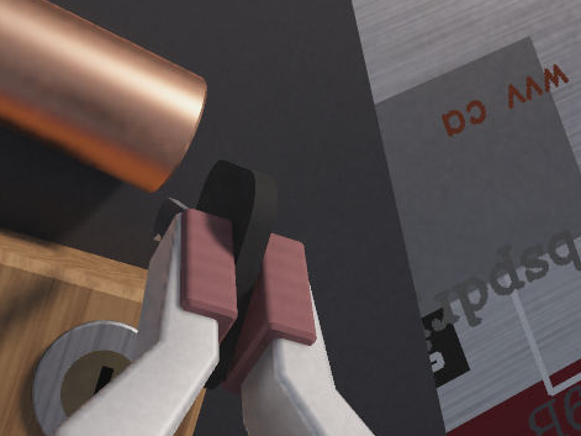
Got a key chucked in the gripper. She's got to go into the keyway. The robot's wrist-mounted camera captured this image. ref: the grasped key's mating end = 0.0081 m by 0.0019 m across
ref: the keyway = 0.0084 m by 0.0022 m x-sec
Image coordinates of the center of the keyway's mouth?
[100, 390]

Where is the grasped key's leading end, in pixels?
[161, 219]

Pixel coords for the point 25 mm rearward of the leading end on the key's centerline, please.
[191, 245]

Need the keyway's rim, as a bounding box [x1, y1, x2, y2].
[87, 365, 114, 416]

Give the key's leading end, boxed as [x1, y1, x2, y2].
[154, 210, 168, 227]

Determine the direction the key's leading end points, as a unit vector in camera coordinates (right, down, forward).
[-0.20, 0.05, 0.98]

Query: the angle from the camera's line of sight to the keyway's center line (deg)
20°

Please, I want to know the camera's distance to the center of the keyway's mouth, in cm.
17.4 cm

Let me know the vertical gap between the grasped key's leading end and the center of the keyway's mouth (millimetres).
7.1 mm

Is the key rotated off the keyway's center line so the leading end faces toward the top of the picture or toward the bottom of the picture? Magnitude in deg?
0°

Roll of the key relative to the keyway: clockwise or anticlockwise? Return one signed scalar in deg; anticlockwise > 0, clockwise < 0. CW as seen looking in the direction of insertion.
0

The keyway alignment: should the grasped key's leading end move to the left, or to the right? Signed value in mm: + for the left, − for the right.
+9.3

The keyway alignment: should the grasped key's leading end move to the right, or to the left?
Left

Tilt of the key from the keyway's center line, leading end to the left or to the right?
Right

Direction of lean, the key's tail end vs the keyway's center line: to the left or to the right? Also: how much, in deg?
Left, 2°

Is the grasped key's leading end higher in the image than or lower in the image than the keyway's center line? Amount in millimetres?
Higher, 30.4 mm

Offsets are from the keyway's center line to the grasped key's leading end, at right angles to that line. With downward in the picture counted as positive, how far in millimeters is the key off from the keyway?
-30.4 mm

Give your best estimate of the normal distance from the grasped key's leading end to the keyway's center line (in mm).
31.8 mm
